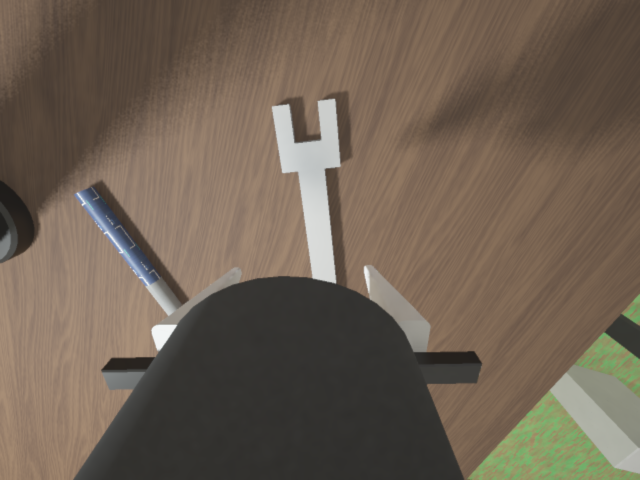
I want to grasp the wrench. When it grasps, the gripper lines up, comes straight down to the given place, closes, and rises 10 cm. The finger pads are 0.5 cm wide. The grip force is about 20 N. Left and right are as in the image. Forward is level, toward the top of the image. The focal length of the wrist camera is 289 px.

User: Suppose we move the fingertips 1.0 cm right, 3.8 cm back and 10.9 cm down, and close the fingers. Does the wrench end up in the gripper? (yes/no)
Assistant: no

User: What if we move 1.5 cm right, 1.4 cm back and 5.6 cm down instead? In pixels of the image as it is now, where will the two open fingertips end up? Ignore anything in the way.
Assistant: [282, 249] and [372, 247]

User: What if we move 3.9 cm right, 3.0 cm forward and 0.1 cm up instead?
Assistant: [315, 216] and [449, 214]

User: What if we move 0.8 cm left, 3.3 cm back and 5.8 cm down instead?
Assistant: [254, 271] and [340, 269]

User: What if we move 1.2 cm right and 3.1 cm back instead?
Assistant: [268, 318] and [382, 316]
